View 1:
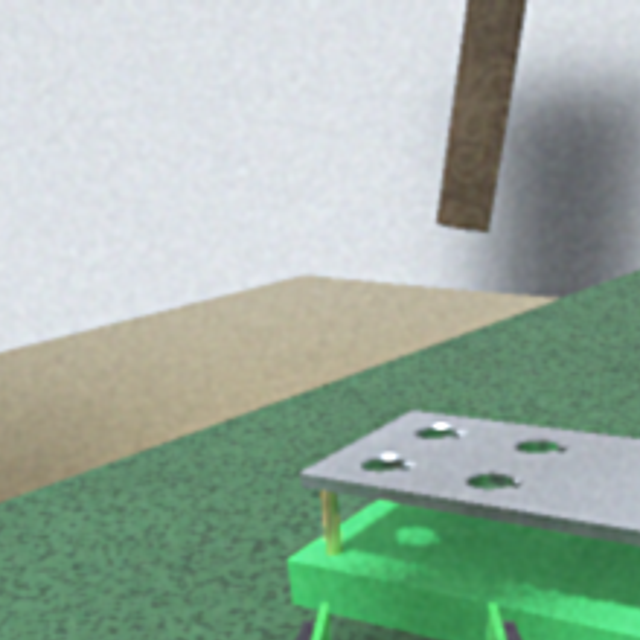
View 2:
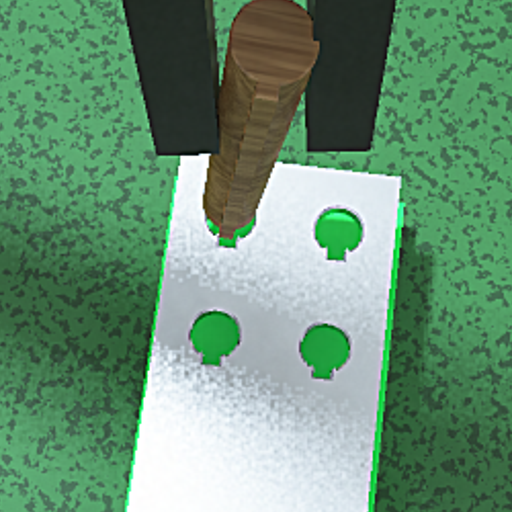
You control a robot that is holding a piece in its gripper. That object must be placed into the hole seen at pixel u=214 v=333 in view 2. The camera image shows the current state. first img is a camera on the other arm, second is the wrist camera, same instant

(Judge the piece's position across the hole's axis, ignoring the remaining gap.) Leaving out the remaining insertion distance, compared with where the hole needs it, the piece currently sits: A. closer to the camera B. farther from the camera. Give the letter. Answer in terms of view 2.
B
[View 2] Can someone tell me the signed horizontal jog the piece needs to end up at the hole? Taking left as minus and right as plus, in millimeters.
-6.7 mm
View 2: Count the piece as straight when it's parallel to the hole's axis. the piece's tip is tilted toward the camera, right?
no
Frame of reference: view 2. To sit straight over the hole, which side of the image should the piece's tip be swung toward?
Right
